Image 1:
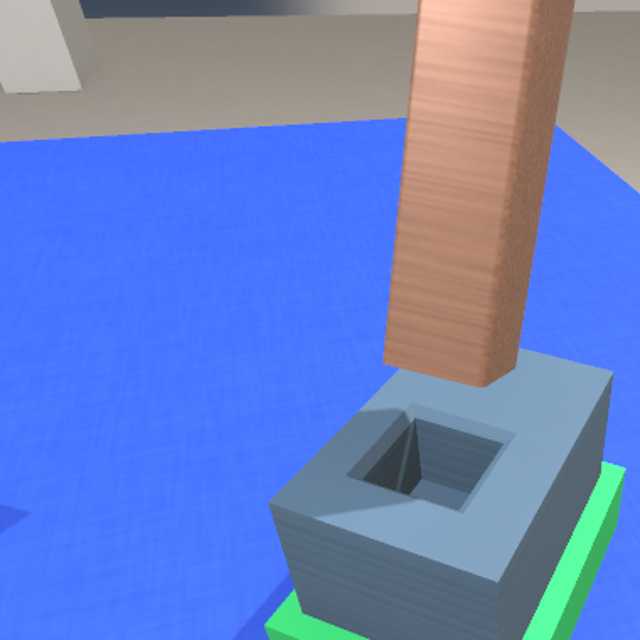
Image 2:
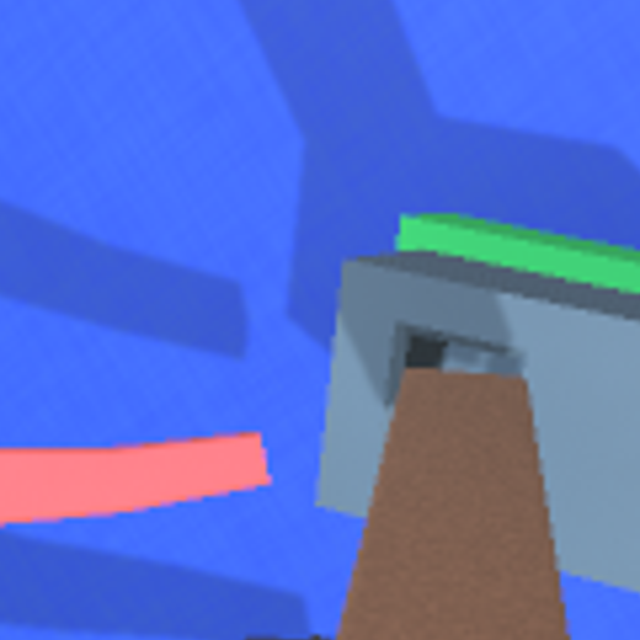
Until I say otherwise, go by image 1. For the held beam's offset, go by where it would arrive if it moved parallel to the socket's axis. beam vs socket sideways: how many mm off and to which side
5 mm, right
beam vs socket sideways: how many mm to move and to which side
5 mm, left
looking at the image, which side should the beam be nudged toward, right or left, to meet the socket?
left
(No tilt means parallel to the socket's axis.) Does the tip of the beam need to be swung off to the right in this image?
Yes.
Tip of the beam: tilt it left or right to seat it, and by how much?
Right by 10.7°
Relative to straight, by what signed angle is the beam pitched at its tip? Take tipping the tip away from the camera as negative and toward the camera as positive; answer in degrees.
+19.6°
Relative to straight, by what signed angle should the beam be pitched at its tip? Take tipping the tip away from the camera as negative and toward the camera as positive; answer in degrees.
-19.6°
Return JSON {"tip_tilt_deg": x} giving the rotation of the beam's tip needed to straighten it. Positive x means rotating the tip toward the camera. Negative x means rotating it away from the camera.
{"tip_tilt_deg": -19.6}
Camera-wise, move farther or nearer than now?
Nearer
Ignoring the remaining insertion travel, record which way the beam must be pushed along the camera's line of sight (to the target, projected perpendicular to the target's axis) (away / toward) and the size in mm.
Toward, 7 mm
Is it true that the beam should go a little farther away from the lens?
No
